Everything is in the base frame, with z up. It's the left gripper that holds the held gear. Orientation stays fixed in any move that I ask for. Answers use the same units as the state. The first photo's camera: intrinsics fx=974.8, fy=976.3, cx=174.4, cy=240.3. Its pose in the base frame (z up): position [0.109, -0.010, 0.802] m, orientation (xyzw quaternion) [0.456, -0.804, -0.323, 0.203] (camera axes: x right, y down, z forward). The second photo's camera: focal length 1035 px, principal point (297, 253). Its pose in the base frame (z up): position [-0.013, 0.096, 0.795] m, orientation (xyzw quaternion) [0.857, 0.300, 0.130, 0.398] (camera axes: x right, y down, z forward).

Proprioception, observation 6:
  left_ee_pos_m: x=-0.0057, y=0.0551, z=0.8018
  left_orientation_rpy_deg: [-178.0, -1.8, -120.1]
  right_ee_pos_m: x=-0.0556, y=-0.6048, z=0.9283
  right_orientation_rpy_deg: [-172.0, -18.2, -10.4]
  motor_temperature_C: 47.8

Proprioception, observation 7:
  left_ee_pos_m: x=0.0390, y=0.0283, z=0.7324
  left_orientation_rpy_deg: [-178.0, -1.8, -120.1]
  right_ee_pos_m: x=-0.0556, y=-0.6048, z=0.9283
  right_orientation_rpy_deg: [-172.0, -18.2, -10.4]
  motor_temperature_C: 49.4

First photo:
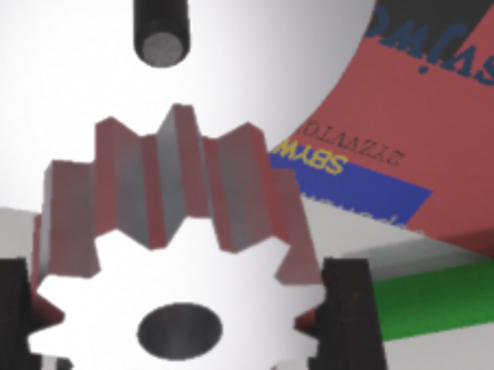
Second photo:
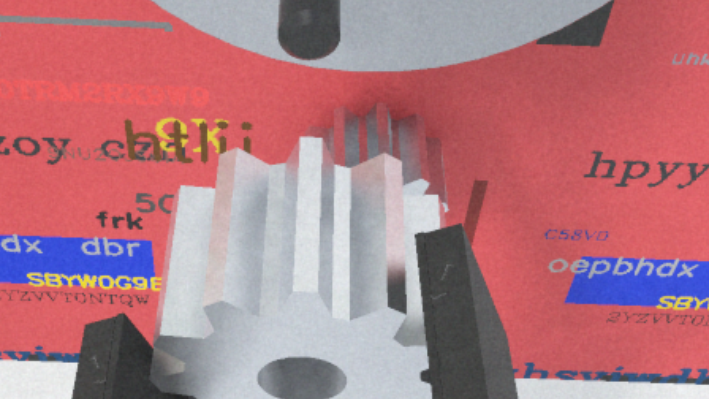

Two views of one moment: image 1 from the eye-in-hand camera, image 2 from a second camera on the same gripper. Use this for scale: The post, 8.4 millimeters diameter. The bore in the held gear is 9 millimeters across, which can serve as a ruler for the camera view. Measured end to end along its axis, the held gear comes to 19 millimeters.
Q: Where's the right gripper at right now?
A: x=-0.0556, y=-0.6048, z=0.9283
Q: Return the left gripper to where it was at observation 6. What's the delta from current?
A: x=-0.0447, y=0.0268, z=0.0694
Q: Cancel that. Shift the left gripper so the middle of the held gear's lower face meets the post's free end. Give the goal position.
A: x=0.0389, y=0.0282, z=0.6985
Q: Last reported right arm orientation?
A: [-172.0, -18.2, -10.4]
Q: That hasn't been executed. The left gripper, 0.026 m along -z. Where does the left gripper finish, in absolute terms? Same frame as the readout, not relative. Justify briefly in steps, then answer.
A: Now at x=0.0390, y=0.0283, z=0.7324
Move by x=0.0000, y=0.0000, z=-0.0260
x: 0.0390 + 0.0000 = 0.0390
y: 0.0283 + 0.0000 = 0.0283
z: 0.7324 - 0.0260 = 0.7064
So: x=0.0390, y=0.0283, z=0.7064
